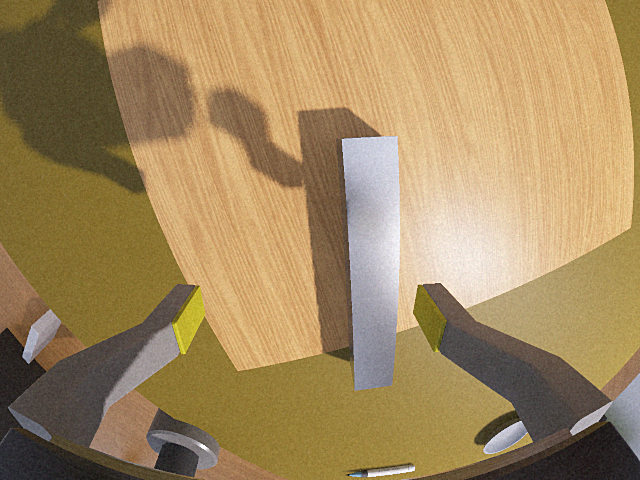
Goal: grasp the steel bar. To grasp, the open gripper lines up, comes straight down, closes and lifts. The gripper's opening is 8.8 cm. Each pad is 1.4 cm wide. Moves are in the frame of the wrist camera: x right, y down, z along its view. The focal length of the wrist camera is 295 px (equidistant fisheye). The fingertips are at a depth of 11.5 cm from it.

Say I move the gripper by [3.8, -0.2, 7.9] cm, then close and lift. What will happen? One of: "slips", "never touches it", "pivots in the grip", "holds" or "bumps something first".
holds
